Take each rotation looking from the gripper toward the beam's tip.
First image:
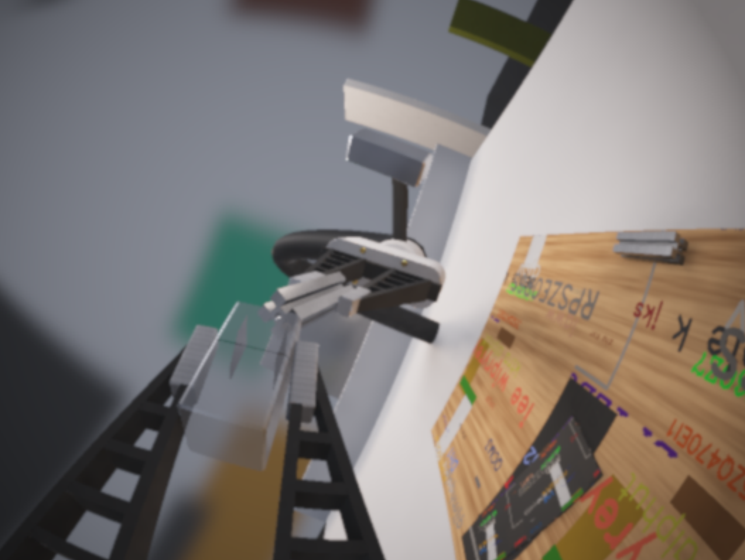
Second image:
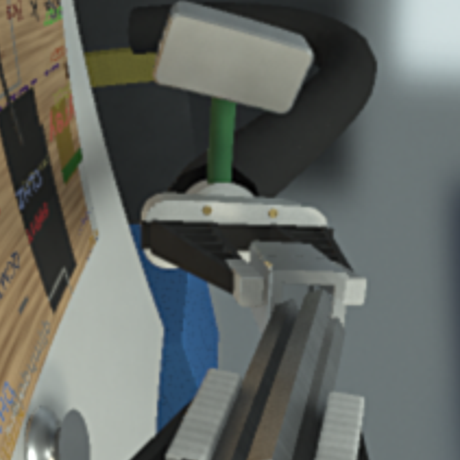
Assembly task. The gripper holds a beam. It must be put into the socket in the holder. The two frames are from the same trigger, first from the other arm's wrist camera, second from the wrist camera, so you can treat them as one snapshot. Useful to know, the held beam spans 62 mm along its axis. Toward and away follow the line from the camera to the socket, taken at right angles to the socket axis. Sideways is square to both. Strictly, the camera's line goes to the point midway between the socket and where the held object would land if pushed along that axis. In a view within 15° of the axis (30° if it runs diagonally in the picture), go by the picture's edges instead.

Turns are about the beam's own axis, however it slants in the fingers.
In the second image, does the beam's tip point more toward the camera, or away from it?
Away
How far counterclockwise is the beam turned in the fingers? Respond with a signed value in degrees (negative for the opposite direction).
31.4
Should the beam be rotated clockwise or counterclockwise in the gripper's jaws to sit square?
Clockwise
